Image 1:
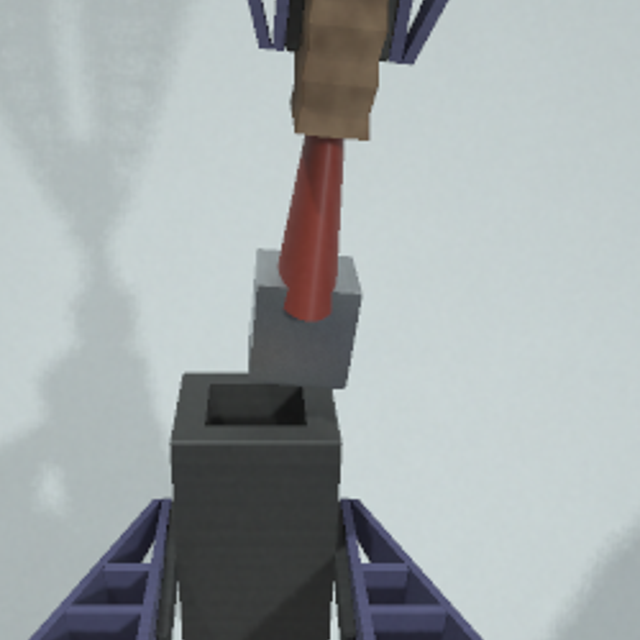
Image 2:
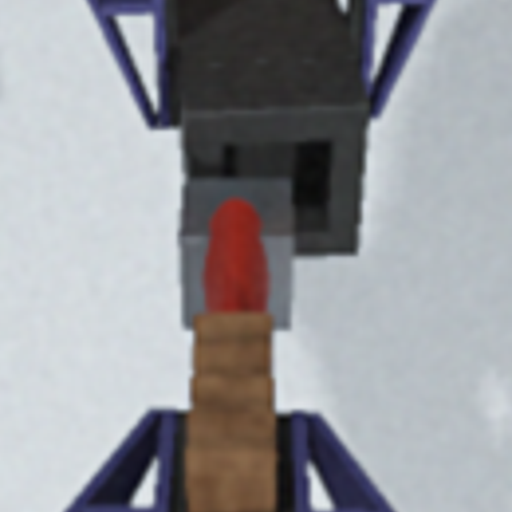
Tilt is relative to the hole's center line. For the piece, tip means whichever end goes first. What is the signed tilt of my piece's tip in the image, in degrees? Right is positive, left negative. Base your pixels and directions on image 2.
5°
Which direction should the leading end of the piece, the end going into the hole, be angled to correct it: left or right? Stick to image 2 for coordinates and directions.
left
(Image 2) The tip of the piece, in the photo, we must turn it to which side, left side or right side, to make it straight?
left
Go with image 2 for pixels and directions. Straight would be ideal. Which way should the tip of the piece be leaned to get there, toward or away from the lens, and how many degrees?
Toward the lens, 5°
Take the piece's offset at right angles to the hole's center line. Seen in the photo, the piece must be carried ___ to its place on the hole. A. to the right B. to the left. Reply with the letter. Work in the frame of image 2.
A
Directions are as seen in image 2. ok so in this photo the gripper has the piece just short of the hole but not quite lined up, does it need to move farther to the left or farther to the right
farther to the right
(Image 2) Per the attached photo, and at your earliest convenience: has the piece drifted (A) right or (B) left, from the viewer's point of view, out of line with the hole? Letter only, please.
B
